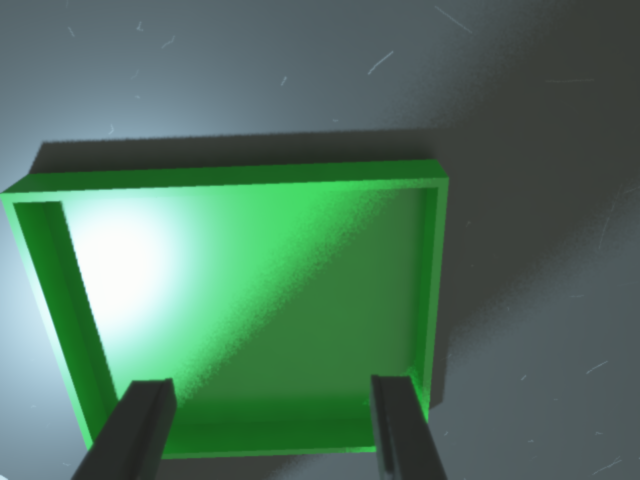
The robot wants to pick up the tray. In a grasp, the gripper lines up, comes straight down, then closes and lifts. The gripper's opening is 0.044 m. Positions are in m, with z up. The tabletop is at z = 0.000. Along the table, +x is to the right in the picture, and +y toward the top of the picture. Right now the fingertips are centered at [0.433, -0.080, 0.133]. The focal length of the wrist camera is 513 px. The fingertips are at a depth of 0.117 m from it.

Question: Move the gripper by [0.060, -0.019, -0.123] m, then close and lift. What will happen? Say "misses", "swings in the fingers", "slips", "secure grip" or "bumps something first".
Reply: secure grip
